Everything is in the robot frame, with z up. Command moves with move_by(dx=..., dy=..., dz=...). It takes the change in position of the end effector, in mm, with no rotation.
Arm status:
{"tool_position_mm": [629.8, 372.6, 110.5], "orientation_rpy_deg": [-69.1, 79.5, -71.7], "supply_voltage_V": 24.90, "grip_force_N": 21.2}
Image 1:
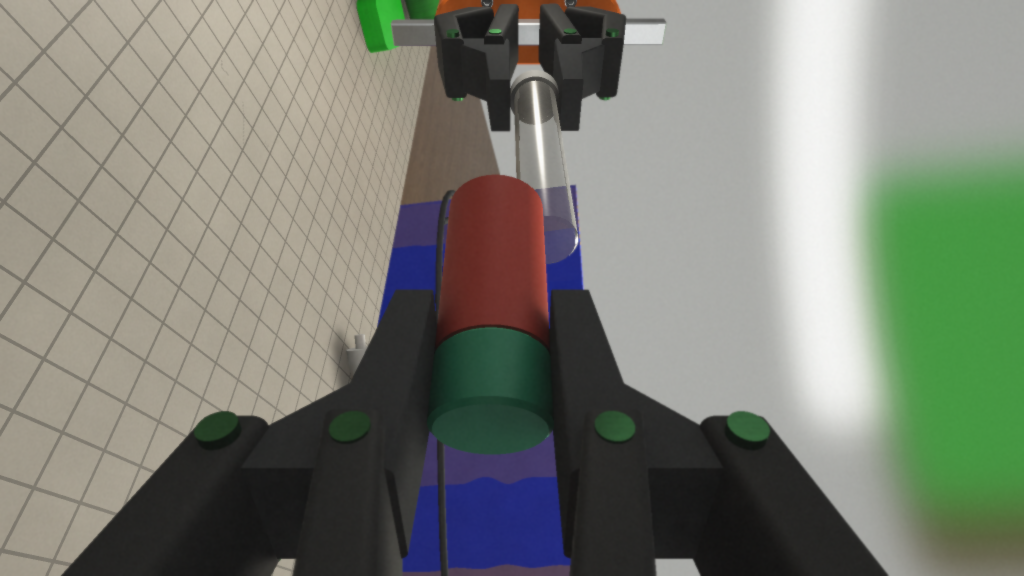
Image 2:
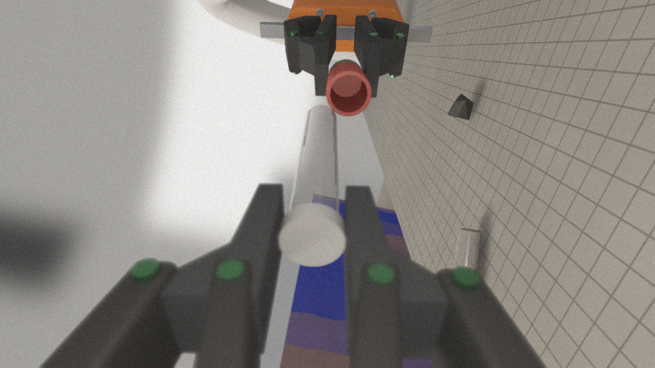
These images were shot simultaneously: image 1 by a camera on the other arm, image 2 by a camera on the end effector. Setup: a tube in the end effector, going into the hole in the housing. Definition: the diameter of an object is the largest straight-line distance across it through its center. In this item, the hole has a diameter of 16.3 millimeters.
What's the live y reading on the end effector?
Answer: 372.6
